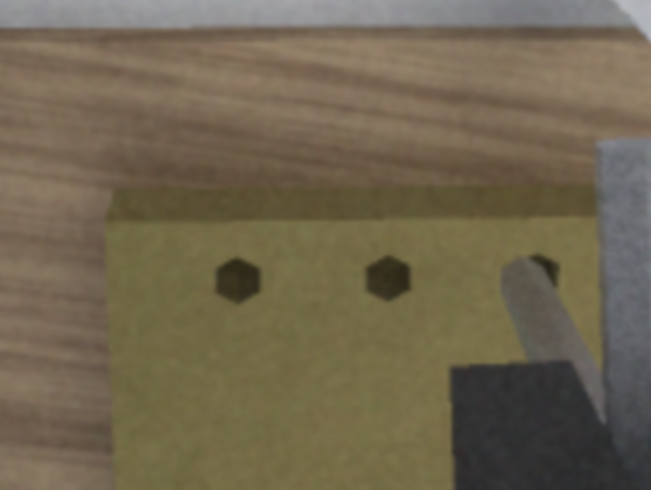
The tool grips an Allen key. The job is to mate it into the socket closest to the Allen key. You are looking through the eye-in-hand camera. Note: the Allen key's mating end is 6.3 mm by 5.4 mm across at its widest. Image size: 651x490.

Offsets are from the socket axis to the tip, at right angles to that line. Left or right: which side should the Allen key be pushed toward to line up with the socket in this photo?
right

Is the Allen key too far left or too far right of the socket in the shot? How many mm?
Left, 2.0 mm

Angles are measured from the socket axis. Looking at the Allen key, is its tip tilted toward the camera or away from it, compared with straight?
away

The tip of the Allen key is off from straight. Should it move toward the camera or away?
toward

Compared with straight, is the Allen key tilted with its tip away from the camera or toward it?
It's tilted with its tip away from the camera.

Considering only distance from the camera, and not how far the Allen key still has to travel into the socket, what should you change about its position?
Move it farther from the camera

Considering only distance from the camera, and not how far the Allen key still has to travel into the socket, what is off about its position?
It is too close to the camera

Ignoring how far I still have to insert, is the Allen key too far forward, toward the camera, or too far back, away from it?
It's too far forward.
